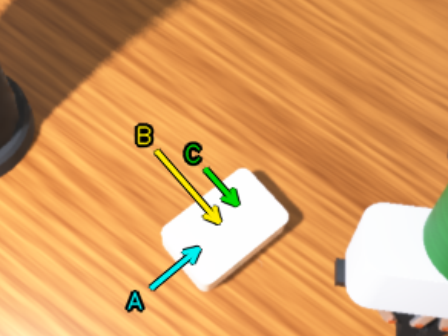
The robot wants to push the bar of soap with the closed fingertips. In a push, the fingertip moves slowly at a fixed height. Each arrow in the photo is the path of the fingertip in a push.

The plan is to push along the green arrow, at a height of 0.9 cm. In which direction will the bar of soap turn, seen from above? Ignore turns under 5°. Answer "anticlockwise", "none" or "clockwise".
clockwise
